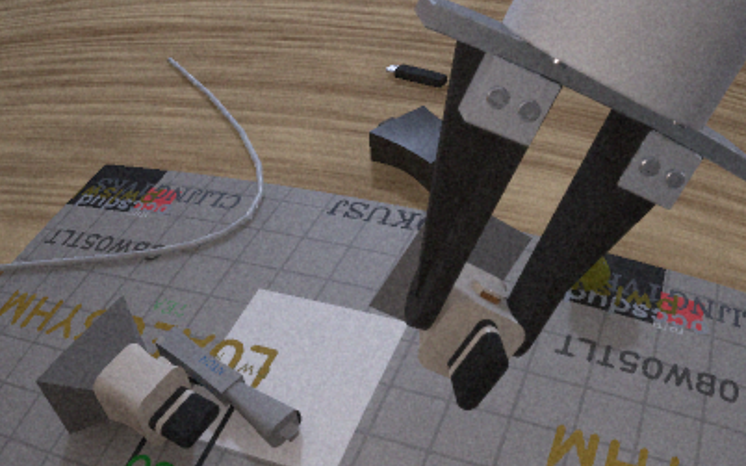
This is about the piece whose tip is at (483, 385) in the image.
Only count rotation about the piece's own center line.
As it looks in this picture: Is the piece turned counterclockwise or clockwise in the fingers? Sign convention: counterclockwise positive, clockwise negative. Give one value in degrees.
-9
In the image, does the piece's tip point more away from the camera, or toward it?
Toward
